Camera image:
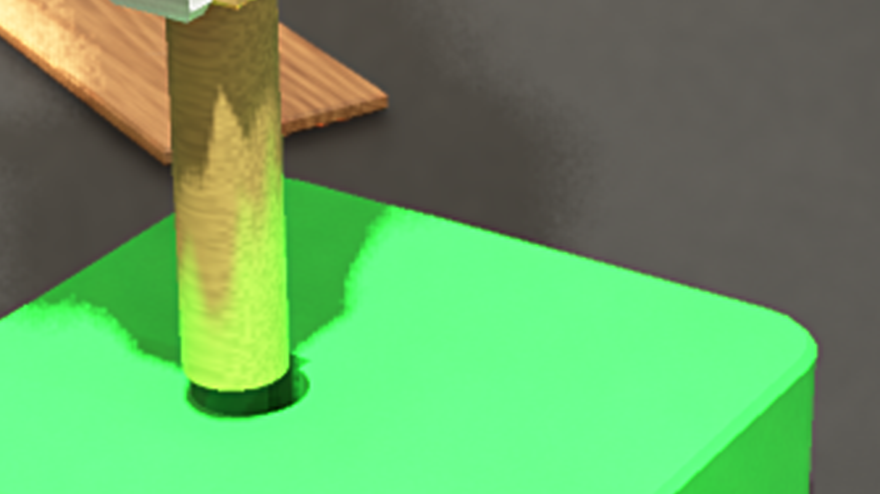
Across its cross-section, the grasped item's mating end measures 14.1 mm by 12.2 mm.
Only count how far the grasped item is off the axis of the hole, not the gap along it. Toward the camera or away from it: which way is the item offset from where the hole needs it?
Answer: Toward
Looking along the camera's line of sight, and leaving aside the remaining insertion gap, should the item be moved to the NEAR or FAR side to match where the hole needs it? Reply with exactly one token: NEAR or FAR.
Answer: FAR
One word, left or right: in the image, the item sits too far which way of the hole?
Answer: left
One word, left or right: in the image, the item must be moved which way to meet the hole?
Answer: right
